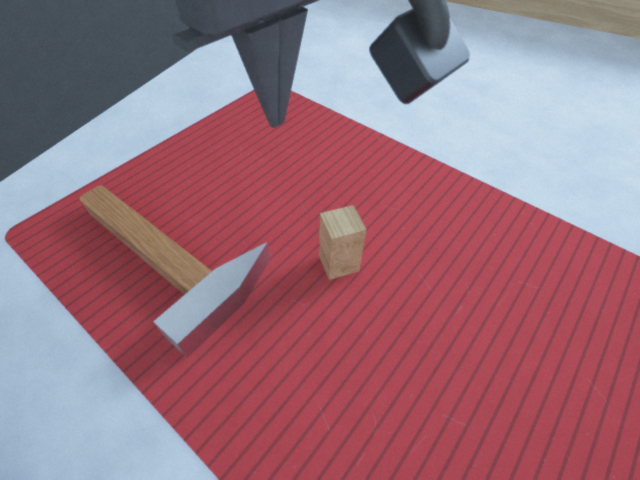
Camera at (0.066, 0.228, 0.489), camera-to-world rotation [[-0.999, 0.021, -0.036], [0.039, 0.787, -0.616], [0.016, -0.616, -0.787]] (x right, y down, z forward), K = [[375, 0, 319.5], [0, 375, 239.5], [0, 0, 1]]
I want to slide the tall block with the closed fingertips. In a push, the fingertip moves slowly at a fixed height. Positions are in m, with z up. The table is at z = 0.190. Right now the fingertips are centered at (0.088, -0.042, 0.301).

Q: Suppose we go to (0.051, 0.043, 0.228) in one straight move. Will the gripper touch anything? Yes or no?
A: Yes

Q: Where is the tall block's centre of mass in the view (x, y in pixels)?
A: (340, 243)
